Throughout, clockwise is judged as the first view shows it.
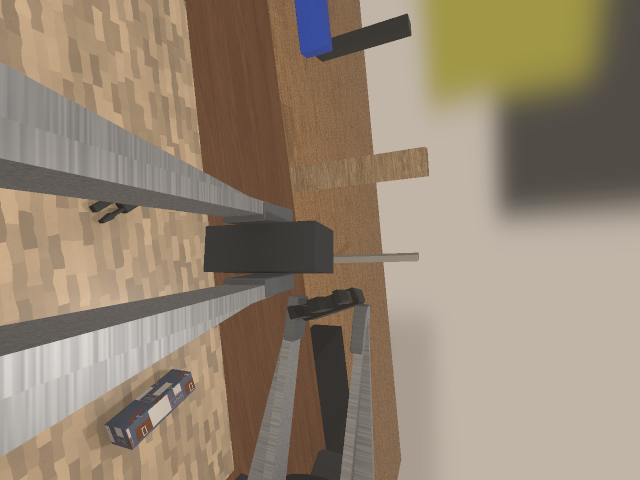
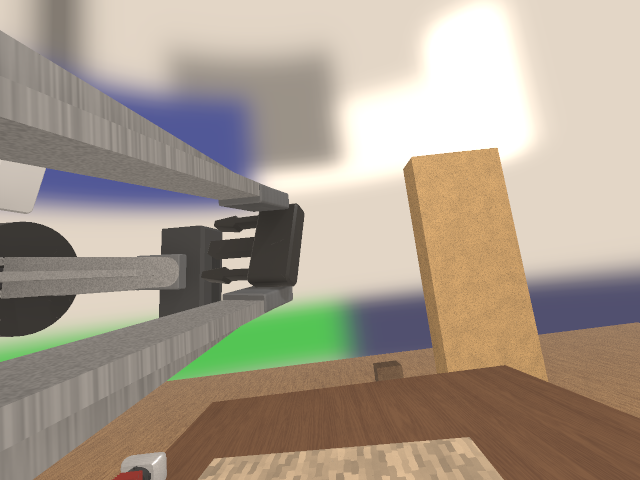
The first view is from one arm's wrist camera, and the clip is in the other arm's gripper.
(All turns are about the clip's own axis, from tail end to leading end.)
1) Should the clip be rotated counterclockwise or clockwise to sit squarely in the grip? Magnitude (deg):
25° clockwise
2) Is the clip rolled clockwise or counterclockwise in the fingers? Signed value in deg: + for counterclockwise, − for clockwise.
+25
